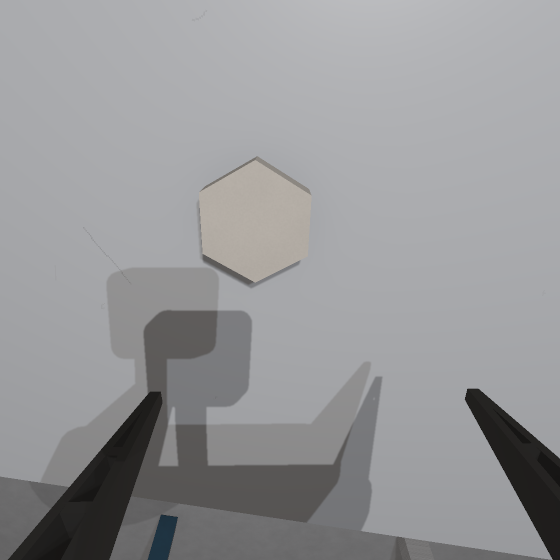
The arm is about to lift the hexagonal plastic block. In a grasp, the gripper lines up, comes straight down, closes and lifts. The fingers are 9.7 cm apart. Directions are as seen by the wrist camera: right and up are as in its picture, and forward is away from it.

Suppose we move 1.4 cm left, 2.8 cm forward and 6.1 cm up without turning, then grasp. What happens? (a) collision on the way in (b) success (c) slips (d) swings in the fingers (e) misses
b

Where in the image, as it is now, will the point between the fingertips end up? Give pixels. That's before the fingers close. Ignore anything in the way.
(270, 218)

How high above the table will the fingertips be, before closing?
0.9 cm

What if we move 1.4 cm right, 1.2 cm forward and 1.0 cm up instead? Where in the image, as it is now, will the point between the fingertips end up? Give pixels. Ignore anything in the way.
(349, 356)

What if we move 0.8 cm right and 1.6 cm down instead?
(337, 444)
